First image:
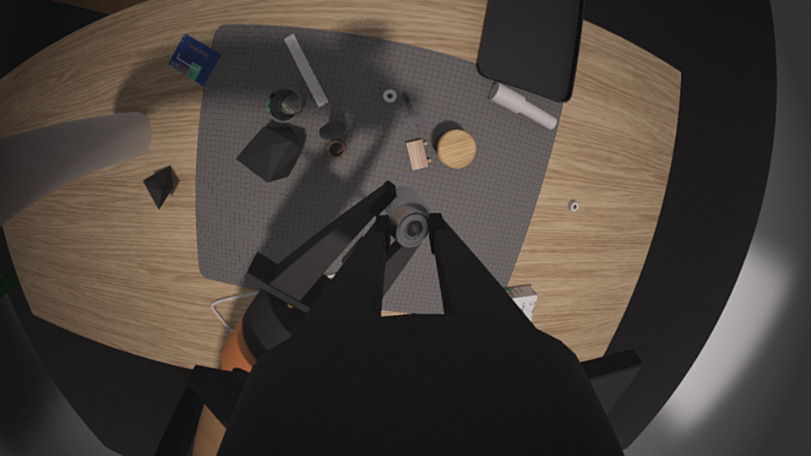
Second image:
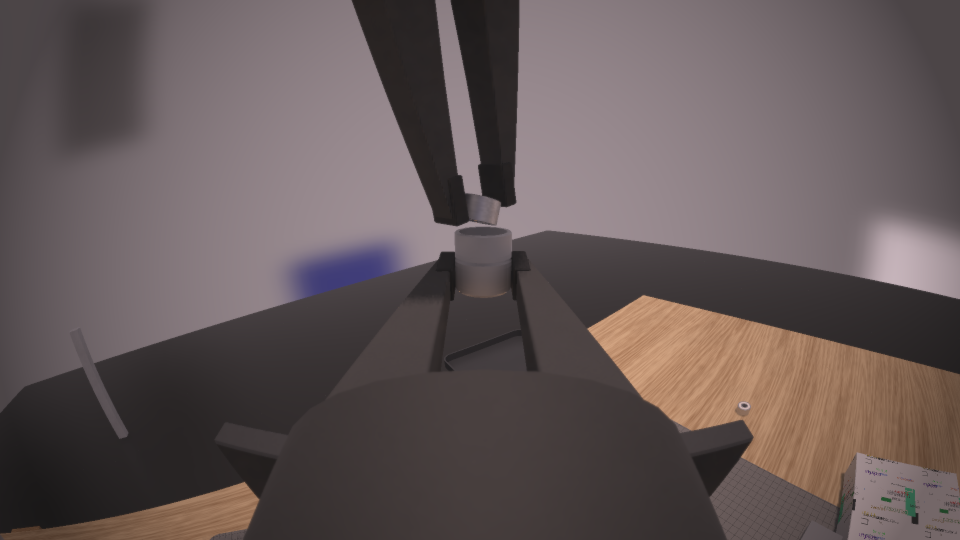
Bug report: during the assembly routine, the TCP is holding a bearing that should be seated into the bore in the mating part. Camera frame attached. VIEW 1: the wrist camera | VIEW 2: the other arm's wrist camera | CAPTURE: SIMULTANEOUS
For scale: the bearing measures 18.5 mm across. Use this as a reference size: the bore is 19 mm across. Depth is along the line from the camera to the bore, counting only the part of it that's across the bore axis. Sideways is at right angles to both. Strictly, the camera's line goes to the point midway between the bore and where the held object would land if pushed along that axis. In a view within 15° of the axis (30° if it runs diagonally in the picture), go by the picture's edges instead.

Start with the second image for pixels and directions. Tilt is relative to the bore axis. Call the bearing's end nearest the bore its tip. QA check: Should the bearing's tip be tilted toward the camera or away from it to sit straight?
The tip should be tilted 12.1° away from the camera.
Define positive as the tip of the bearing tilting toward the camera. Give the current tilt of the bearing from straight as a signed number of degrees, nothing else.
12.1
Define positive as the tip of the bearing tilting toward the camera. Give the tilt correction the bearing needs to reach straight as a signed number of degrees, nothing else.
-12.1
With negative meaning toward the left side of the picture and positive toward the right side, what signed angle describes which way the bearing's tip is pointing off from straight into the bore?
-11.8°
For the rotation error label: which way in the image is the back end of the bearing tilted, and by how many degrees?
Right, 11.8°
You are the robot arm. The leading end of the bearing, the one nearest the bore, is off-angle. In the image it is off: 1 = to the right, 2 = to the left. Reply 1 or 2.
2
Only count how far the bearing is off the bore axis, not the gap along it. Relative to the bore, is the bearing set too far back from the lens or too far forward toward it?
Too far forward toward the lens, 2 mm.
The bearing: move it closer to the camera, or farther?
Farther
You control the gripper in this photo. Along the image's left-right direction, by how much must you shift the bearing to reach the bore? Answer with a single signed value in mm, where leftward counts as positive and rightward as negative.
-4 mm
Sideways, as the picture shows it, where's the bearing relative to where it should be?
Too far left
